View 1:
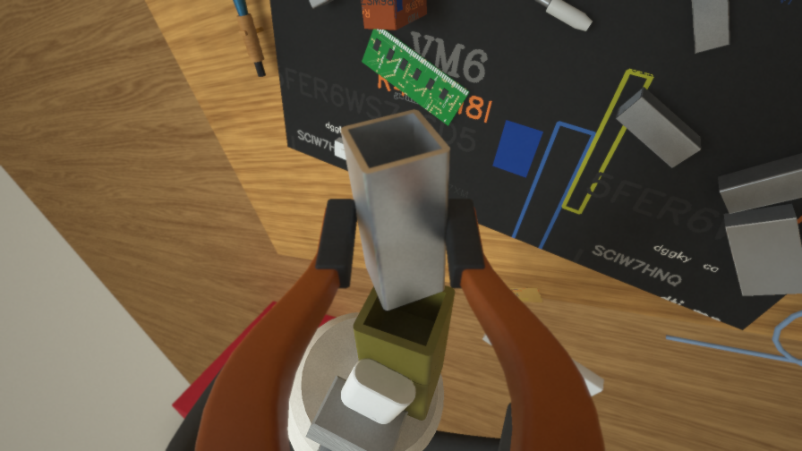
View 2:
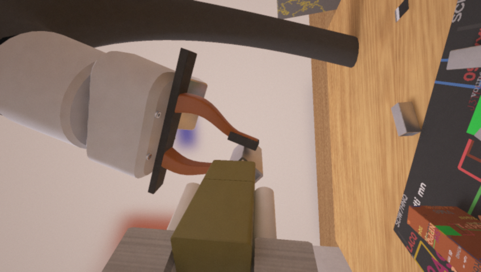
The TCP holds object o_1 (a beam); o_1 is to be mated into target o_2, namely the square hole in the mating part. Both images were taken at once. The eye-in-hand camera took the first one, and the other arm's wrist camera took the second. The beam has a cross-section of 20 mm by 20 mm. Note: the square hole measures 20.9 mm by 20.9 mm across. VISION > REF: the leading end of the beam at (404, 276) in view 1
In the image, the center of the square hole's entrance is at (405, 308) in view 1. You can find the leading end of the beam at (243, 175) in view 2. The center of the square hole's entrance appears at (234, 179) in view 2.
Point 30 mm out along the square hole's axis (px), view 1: (406, 246)
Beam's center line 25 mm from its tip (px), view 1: (399, 219)
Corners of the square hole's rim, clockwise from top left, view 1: (388, 274), (446, 292), (425, 346), (362, 324)
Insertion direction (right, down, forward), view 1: [0.00, 0.69, 0.72]
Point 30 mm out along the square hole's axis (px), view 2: (239, 158)
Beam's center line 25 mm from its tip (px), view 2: (245, 160)
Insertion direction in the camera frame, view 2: [-0.09, 0.34, -0.94]
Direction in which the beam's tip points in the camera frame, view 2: [-0.08, 0.29, -0.95]
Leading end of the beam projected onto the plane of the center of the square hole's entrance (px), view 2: (242, 183)
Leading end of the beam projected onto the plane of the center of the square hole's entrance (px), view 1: (403, 293)

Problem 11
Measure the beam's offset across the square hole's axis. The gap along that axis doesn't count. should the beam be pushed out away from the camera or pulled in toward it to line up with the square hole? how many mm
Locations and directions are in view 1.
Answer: pulled in toward the camera, 5.6 mm

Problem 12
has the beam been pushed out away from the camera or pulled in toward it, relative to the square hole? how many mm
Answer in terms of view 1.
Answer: pushed out away from the camera, 5.6 mm

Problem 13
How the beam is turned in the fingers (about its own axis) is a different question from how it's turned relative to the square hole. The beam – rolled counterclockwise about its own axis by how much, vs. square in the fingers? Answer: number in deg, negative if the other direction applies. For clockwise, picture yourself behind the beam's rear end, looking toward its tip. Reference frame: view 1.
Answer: +21

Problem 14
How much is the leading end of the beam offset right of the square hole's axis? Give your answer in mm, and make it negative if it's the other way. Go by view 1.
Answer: -0.7

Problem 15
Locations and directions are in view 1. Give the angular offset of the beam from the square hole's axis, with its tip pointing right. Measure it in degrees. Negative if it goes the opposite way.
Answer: +3

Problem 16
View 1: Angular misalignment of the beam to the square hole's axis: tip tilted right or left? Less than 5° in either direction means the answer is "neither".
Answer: neither

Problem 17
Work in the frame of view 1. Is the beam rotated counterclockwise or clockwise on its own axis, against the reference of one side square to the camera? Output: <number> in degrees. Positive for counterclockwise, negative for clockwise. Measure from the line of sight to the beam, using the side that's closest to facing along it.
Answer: +18
